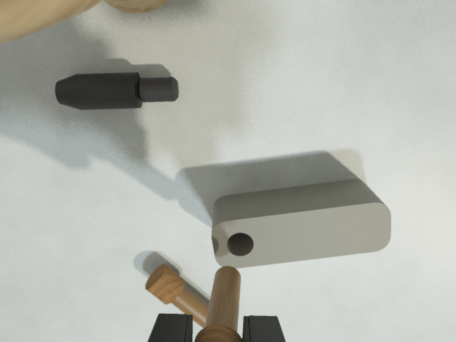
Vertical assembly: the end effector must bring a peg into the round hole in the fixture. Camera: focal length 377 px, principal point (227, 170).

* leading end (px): (227, 277)
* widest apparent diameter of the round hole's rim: 27 px
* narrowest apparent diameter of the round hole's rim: 23 px
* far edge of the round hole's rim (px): (240, 256)
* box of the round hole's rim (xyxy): [226, 232, 253, 256]
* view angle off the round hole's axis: 31°
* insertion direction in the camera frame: [0.00, -0.34, 0.94]
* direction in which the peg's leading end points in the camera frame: [0.07, -0.27, 0.96]
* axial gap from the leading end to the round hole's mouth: 1.11 cm
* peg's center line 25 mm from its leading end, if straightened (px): (228, 331)
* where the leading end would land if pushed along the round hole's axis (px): (227, 259)

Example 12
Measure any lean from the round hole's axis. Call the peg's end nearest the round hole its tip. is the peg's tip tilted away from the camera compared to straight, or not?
yes

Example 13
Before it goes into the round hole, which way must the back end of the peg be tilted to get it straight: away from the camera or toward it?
The back end must be tilted 4° away from the camera.

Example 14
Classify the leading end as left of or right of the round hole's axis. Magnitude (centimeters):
left, 0.48 cm

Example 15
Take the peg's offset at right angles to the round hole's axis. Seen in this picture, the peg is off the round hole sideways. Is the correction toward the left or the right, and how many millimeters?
Toward the right, 4.8 mm

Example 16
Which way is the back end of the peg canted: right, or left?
It's canted left.

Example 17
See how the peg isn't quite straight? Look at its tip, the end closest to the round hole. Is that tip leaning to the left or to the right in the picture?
Right

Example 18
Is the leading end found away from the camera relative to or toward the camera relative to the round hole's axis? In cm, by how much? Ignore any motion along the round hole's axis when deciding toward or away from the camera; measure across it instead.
away, 0.63 cm

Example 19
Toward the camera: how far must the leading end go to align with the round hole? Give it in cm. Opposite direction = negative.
0.63
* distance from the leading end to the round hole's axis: 0.79 cm
